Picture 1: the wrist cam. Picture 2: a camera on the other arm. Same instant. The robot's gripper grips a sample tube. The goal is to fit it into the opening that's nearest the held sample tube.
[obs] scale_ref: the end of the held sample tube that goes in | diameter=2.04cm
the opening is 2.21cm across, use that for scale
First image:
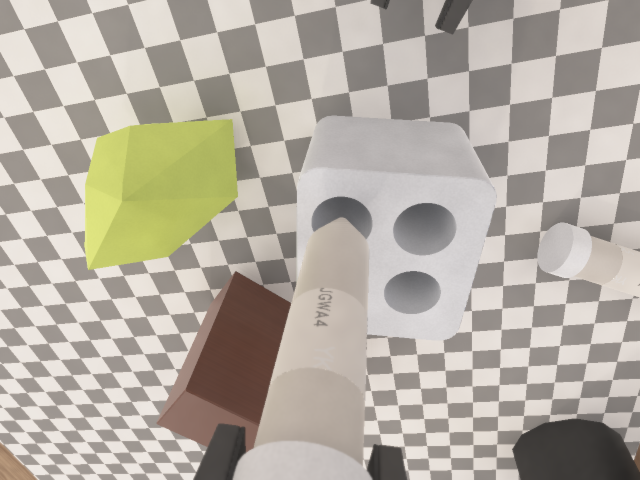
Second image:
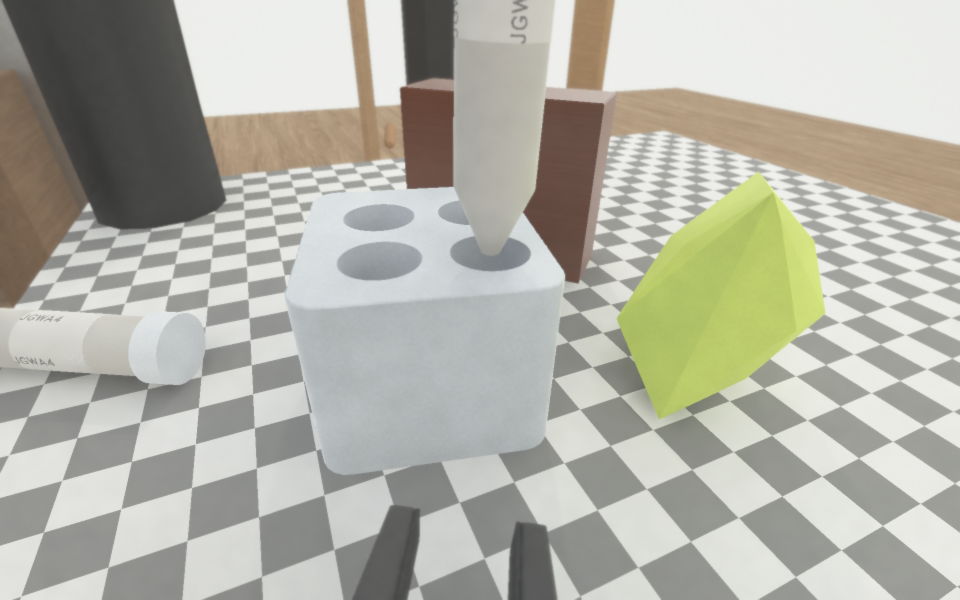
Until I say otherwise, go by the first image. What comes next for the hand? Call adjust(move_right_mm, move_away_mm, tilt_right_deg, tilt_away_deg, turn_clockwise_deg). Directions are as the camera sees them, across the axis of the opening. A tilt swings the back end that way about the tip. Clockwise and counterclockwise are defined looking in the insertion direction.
adjust(0.0, 0.1, 1, 2, 0)
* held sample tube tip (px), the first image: (341, 223)
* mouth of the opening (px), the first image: (341, 223)
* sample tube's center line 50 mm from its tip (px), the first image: (328, 317)
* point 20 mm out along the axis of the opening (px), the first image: (338, 256)
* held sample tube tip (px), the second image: (490, 251)
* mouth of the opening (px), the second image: (490, 251)
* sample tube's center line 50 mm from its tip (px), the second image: (502, 42)
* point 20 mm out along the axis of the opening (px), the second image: (492, 179)
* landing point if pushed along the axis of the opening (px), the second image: (490, 252)
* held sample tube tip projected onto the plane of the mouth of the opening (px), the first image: (341, 223)
